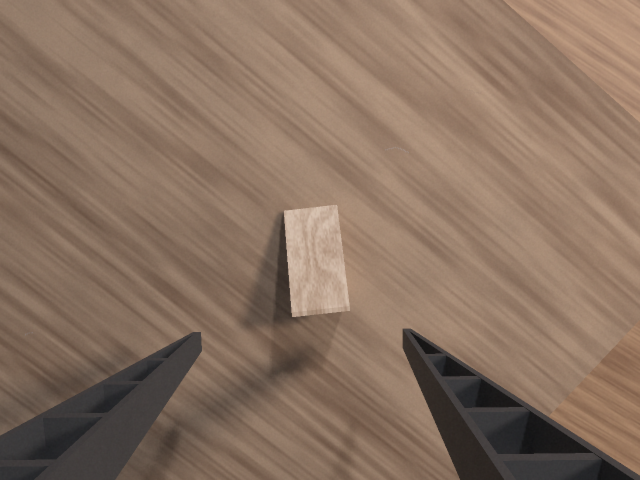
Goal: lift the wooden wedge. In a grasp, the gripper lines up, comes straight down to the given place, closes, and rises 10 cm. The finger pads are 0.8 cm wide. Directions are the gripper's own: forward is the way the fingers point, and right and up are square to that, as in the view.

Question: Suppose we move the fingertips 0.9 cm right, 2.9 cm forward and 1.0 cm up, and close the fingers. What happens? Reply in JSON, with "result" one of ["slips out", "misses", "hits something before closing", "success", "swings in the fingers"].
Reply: {"result": "success"}

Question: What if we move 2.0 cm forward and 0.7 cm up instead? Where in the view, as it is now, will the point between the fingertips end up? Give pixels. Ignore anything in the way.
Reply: (303, 307)

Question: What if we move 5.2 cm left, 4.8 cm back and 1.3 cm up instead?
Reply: (95, 359)

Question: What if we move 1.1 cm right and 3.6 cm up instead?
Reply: (328, 244)

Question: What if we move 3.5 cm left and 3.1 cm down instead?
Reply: (214, 417)

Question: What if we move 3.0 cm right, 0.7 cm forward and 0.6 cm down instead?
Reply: (379, 347)

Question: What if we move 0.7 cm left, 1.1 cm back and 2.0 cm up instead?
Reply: (278, 296)
